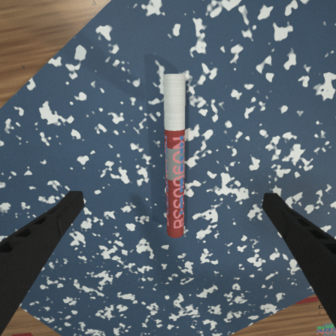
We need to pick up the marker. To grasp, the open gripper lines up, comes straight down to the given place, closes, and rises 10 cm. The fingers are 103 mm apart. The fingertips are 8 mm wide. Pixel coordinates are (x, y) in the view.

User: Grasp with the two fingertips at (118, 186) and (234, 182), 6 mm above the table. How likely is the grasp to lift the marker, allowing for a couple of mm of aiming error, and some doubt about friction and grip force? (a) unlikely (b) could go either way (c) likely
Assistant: c
